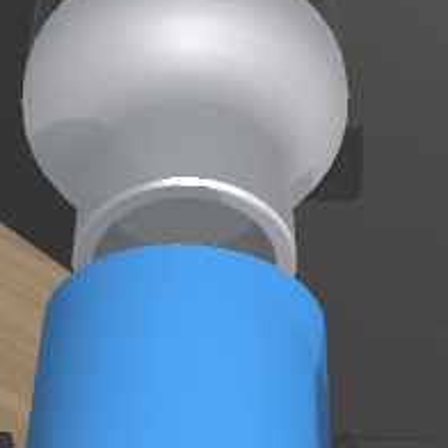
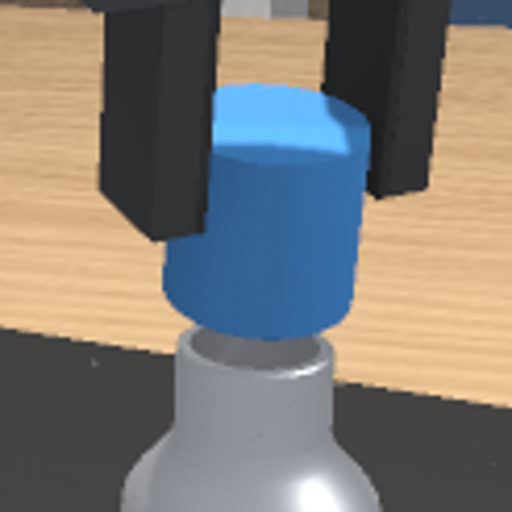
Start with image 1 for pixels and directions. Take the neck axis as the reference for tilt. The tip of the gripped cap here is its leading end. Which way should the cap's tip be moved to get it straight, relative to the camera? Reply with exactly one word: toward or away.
away
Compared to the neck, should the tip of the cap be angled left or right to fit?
Left.
